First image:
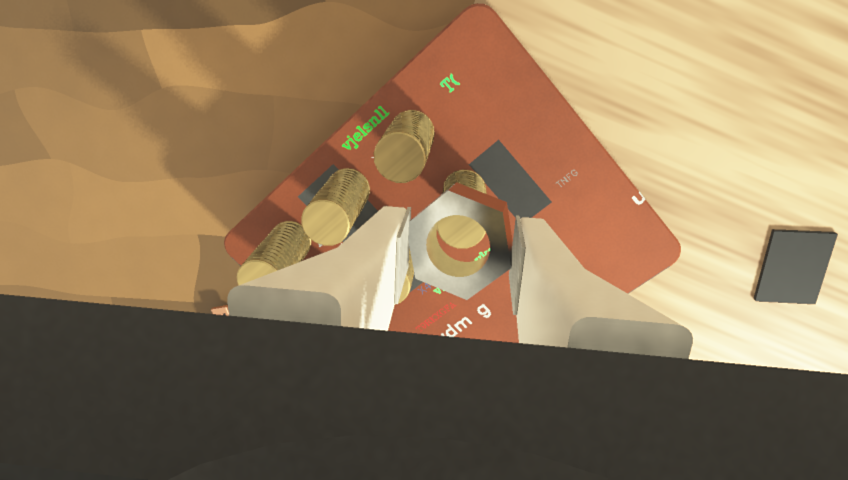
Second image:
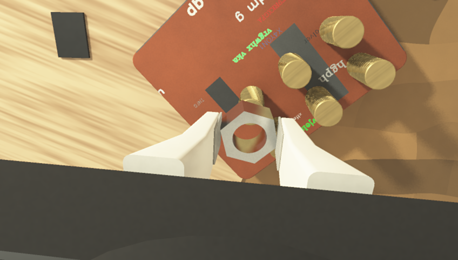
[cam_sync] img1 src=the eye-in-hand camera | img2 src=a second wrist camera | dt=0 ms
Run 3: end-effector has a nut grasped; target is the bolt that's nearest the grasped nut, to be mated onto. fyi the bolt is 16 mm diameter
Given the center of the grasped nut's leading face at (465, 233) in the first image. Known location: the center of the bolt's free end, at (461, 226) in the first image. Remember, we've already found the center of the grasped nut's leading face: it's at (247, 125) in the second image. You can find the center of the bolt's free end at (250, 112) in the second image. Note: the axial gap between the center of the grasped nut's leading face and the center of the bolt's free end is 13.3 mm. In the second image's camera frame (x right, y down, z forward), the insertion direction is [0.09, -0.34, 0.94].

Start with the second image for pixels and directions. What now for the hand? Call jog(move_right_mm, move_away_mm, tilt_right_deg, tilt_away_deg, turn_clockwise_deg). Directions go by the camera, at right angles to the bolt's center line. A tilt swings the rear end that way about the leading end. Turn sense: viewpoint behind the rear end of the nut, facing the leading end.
jog(1.2, -3.2, -8, -7, 0)
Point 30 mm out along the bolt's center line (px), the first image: (457, 269)
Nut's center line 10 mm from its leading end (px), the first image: (459, 242)
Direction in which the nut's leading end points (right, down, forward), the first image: [0.21, -0.25, 0.95]
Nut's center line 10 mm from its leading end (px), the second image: (248, 134)
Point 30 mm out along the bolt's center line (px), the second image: (249, 131)
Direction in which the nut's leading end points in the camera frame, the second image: [-0.04, -0.46, 0.89]
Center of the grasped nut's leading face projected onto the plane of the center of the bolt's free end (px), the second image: (247, 117)
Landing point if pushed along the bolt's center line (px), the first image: (466, 216)
